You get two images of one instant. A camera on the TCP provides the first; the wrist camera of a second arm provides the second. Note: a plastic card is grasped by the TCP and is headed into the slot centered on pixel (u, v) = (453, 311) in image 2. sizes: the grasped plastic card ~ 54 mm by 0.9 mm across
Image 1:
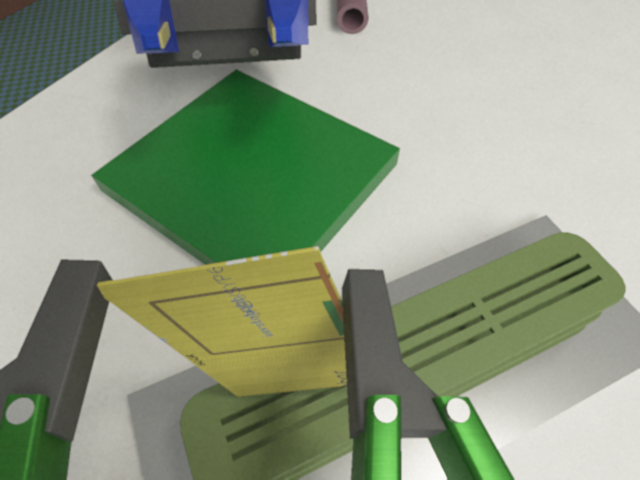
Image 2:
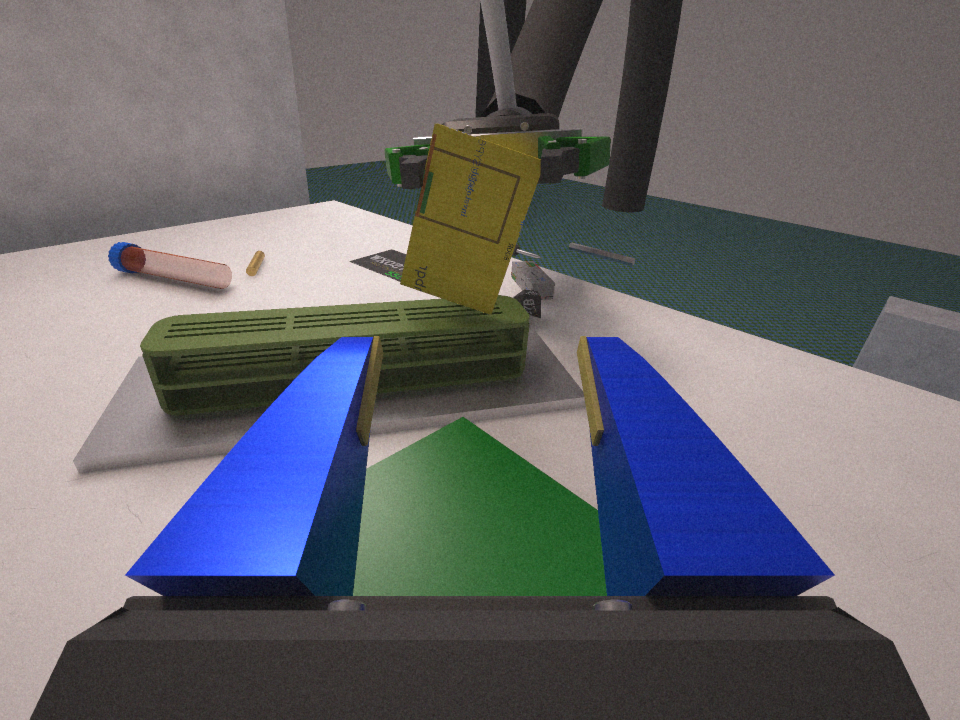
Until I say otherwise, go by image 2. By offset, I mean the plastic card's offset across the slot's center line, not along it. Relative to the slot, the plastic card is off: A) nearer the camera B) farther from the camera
A
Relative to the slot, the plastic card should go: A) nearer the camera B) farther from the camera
B
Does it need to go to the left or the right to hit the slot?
right
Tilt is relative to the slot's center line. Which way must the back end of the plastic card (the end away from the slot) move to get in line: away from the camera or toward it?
Away from the camera
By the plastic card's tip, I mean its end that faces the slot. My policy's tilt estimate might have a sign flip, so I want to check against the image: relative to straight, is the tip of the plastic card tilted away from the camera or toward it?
The tip is tilted away from the camera.
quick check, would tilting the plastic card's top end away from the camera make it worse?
no
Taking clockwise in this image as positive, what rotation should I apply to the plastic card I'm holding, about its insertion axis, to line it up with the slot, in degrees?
-23°
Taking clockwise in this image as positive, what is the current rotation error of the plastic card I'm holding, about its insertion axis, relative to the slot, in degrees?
+23°
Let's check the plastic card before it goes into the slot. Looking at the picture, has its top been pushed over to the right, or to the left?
Right
